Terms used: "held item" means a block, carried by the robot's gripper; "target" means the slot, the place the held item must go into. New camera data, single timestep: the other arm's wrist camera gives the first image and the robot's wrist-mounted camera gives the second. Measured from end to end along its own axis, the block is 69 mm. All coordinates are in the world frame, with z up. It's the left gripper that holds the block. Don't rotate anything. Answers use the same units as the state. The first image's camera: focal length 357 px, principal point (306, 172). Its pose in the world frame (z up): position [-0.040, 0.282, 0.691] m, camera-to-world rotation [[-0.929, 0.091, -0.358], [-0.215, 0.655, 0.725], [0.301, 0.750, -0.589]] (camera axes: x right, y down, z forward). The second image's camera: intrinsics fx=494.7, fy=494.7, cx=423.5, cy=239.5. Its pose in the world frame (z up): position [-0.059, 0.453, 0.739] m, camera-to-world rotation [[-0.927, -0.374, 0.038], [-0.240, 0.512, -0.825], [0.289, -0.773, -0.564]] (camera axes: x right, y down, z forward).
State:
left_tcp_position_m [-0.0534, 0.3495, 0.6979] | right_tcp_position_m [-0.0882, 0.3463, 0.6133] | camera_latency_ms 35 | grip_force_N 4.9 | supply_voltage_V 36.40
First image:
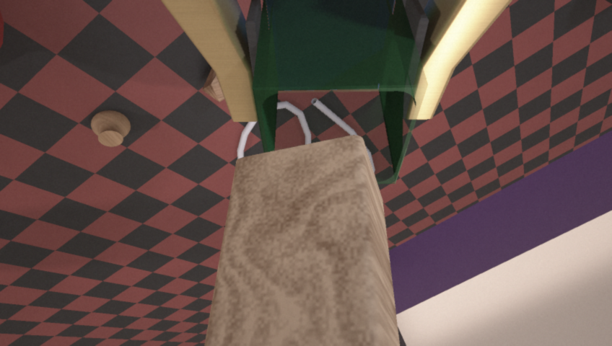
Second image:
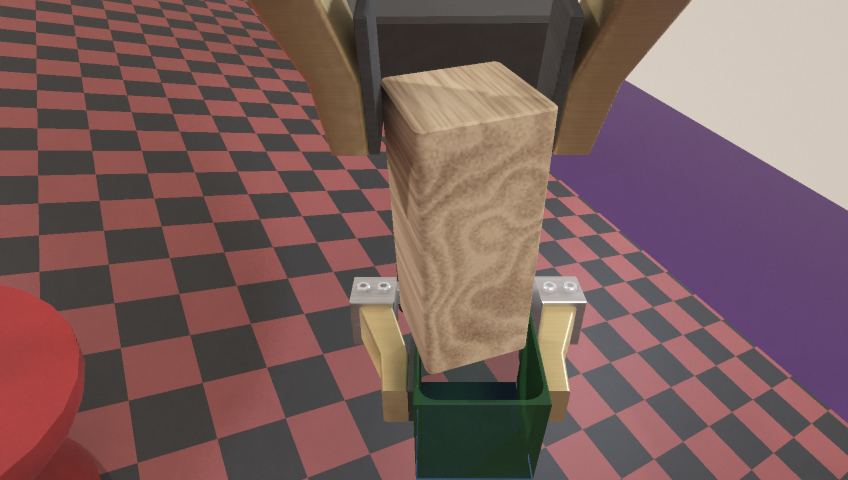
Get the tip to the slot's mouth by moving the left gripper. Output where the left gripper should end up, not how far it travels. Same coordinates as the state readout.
[-0.0617, 0.3466, 0.6888]
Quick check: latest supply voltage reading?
36.40 V
